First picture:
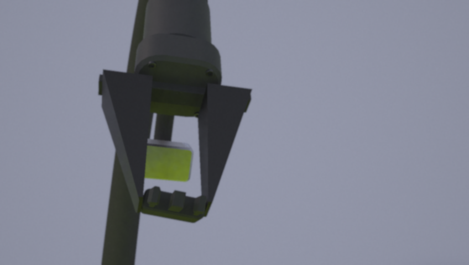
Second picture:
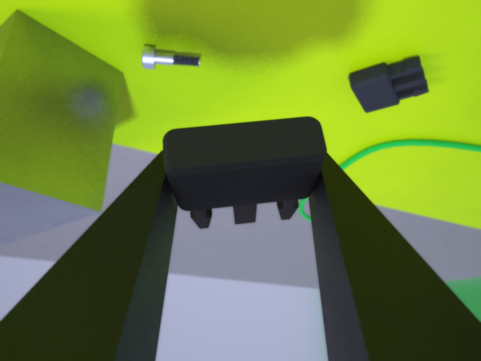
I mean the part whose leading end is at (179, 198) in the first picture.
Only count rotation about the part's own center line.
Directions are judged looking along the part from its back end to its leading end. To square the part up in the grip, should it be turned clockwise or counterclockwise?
Clockwise

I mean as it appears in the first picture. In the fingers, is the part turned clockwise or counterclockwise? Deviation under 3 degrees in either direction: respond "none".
Clockwise

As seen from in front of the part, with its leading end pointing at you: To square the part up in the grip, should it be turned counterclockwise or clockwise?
Counterclockwise

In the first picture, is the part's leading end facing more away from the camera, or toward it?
Toward

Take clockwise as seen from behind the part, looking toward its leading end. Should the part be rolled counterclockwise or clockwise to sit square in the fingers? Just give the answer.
Clockwise
